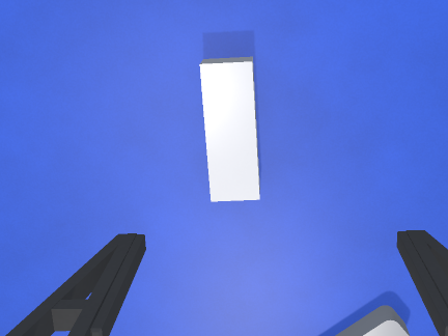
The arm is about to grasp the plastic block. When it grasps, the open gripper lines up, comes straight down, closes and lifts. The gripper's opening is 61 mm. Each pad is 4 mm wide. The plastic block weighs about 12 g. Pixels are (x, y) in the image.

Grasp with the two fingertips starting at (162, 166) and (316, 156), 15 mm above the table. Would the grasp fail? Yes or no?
Yes
